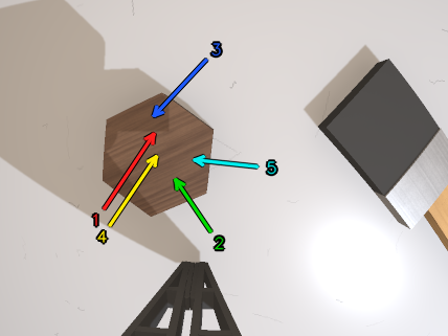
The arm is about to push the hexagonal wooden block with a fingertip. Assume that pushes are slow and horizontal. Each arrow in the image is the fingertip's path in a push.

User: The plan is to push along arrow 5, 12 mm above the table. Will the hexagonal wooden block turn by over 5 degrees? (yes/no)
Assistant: no
